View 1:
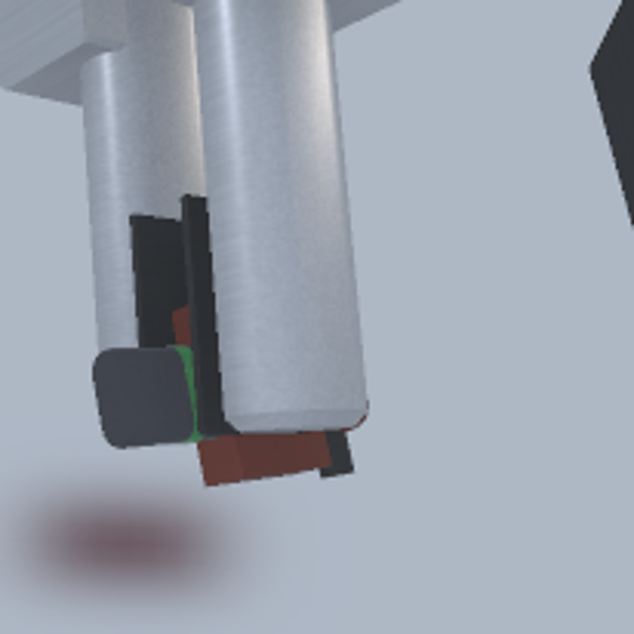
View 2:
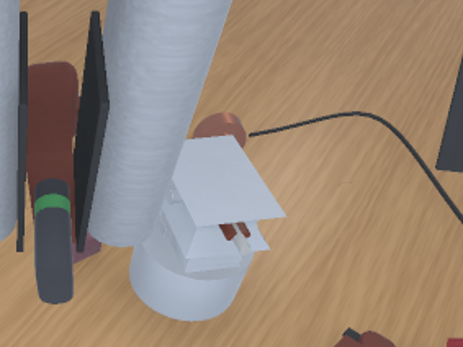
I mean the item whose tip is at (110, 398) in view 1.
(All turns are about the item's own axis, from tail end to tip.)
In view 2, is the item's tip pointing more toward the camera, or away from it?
toward

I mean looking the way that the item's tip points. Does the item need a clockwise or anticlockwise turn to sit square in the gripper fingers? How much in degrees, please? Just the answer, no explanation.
anticlockwise, 7°

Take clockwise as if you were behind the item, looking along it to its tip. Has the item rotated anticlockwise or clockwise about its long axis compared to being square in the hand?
clockwise

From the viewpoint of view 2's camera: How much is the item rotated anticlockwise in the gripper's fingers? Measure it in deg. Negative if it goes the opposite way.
7

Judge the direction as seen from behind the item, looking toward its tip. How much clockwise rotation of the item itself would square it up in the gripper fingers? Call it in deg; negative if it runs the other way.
-7
